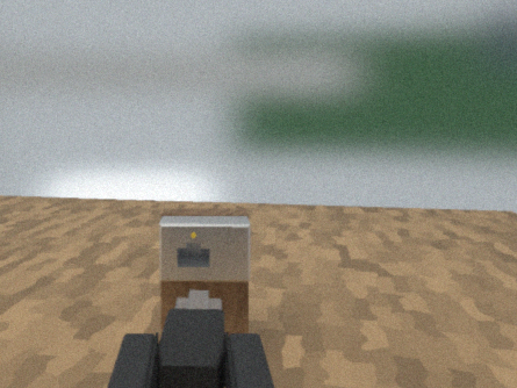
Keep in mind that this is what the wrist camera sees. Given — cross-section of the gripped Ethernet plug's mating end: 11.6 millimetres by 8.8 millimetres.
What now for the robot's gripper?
Swing the gripped Ethernet plug's rear end 2° right, pivoting on its tip. Move the gripped Ethernet plug 3 mm left and 3 mm down in the image. Then push it straight in.
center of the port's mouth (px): (193, 257)
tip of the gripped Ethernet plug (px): (199, 310)
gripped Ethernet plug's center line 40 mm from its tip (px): (189, 387)
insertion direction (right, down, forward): [0.02, 0.00, 1.00]
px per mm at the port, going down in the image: 2.6
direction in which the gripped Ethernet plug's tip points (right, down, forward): [0.05, 0.00, 1.00]
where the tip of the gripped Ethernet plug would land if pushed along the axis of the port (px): (200, 250)
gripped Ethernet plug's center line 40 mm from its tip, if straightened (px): (197, 387)
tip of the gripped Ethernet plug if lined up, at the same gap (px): (188, 321)
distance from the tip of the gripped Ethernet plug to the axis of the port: 4 mm
